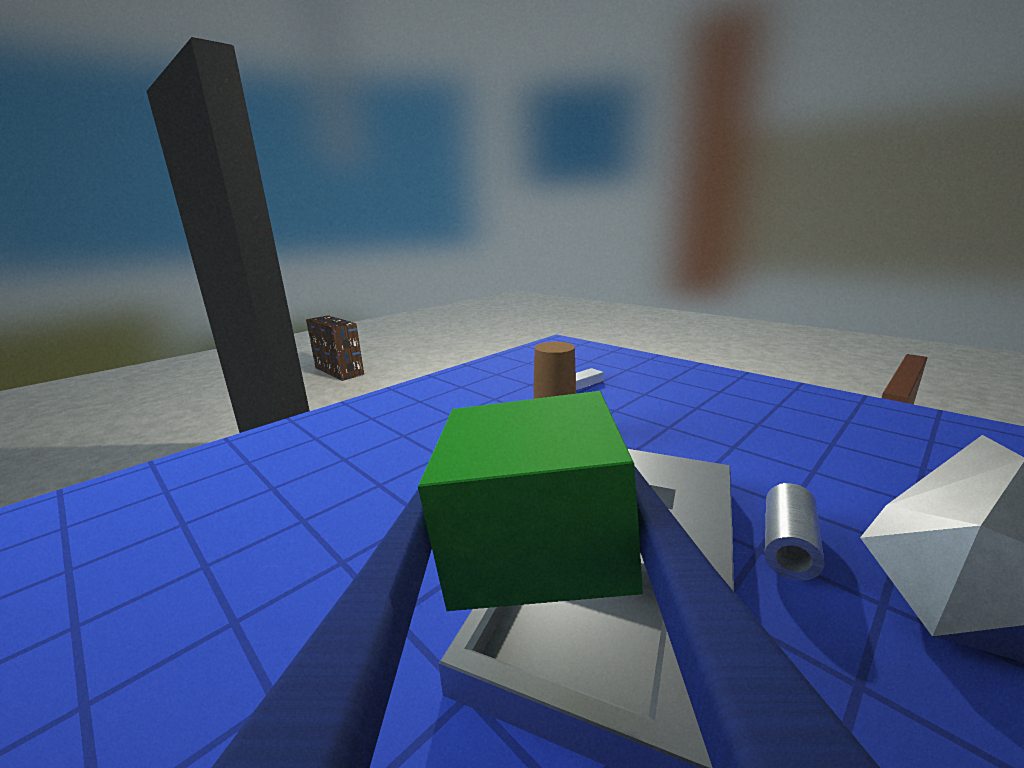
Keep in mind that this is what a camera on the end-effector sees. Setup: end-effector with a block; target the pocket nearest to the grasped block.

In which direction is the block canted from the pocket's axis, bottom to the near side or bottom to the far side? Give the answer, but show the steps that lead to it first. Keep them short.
If it were straight, the block would be seen about 50° from end-on
It's seen about 53° from end-on
Its top leans 53 - 50 = 3° to the far side, so its bottom points to the near side
So: Near side
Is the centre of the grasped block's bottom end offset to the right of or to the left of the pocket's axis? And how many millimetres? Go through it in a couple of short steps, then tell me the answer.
Bottom at (540, 541), pocket at (578, 606)
Gap along the axis ≈ 32.2 mm
Pushed straight in, it lands at (541, 609)
Its miss has a component of 36.7 px left
Scale that way ≈ 2.62 px/mm
Offset = 36.7 / 2.62 = 14.0 mm
So: Left, 14.0 mm
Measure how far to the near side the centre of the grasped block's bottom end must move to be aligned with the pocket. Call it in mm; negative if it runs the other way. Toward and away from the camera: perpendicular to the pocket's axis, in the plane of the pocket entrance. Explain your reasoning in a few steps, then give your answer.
Bottom at (540, 541), pocket at (578, 606)
Gap along the axis ≈ 32.2 mm
Pushed straight in, it lands at (541, 609)
Its miss has a component of 4.8 px to the near side
Scale that way ≈ 2.1 px/mm
Offset = 4.8 / 2.1 = 2.3 mm
So: -2.3
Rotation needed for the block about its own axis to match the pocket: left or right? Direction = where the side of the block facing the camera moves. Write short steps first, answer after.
Across its bottom, its midline runs from (460, 549) to (623, 533)
Matched to the pocket, that would run from (469, 530) to (623, 554)
So it's rolled about 22° right
So: Left
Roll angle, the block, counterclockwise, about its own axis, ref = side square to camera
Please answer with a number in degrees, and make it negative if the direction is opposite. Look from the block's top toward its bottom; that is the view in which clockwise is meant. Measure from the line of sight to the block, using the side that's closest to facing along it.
-4
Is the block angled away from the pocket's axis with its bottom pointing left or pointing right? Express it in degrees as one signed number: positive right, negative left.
6
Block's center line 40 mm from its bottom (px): (526, 440)
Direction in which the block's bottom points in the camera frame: [0.14, 0.94, 0.30]
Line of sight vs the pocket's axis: 44°
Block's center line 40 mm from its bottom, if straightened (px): (539, 442)
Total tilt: 7°
